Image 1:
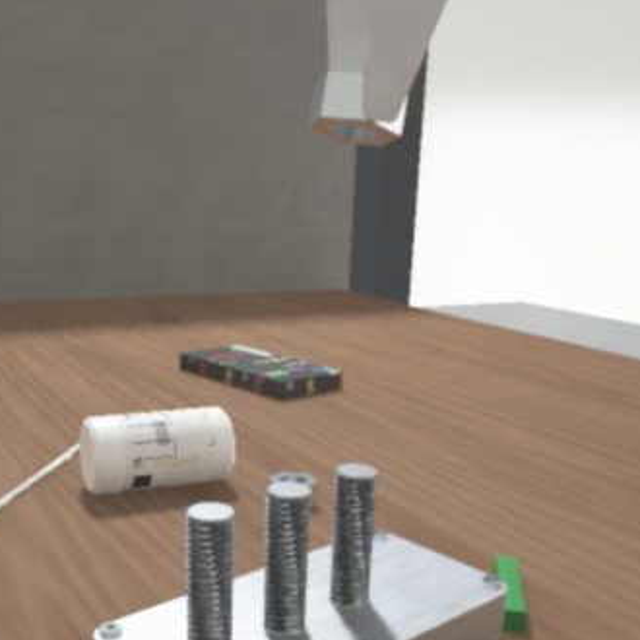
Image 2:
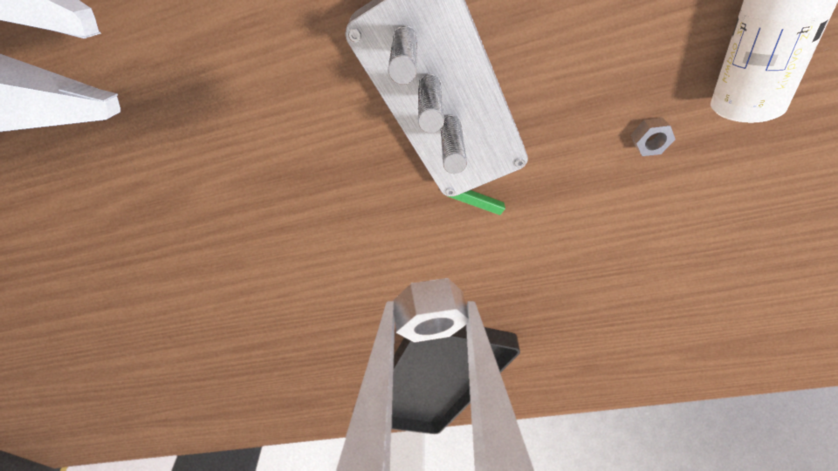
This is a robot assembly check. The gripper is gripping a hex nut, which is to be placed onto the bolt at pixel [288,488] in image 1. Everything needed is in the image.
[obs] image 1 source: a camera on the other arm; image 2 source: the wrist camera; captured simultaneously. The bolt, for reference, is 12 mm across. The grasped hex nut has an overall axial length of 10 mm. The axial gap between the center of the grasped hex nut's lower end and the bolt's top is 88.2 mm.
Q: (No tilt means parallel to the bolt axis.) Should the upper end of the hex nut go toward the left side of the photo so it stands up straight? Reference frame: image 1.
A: Yes
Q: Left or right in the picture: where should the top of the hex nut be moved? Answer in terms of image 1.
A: Left
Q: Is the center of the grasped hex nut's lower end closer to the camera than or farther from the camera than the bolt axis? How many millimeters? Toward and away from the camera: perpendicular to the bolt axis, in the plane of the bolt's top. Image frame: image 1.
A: farther, 0.8 mm
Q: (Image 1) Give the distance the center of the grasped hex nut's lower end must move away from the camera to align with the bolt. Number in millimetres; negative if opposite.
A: -0.8
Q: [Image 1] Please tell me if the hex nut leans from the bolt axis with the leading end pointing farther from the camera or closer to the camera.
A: closer
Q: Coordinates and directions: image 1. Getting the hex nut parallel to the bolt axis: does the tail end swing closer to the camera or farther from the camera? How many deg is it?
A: closer, 13°
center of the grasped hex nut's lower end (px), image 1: [353, 132]
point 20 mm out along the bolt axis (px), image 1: [291, 414]
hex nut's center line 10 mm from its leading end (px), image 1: [360, 89]
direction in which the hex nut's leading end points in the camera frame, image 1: [-0.16, 0.98, 0.06]
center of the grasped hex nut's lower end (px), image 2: [427, 295]
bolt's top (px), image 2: [431, 121]
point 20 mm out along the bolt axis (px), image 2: [432, 145]
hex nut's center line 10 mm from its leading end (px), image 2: [434, 326]
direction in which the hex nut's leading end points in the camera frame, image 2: [-0.18, -0.80, 0.57]
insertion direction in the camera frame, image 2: [0.00, -0.69, 0.72]
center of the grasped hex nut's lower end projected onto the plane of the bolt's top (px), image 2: [425, 144]
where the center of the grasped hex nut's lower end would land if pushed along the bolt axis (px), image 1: [334, 490]
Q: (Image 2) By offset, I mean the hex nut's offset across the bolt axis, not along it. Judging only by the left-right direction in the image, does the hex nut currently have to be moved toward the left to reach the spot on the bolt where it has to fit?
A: No
